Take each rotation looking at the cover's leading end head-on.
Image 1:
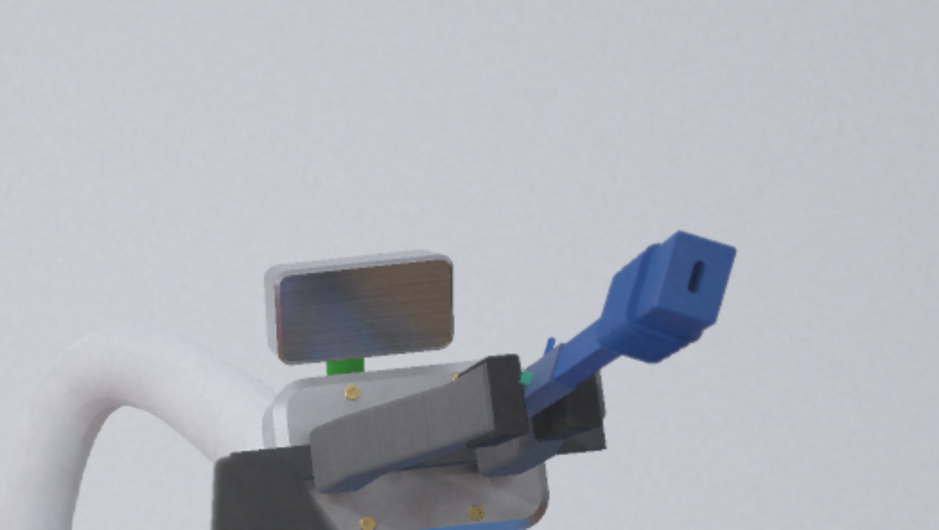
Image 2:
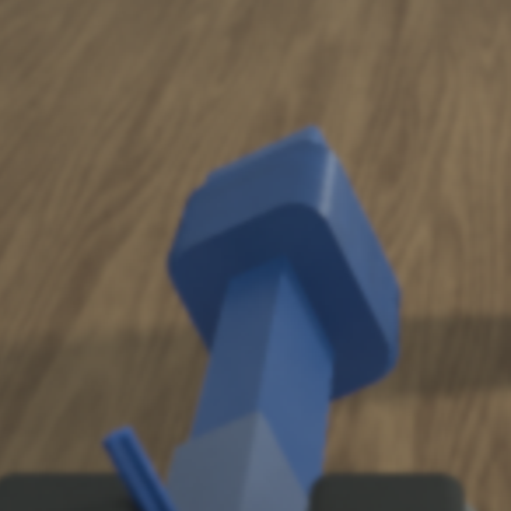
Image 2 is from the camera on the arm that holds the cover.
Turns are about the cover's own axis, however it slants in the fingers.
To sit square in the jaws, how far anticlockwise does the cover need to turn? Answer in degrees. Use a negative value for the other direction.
+25
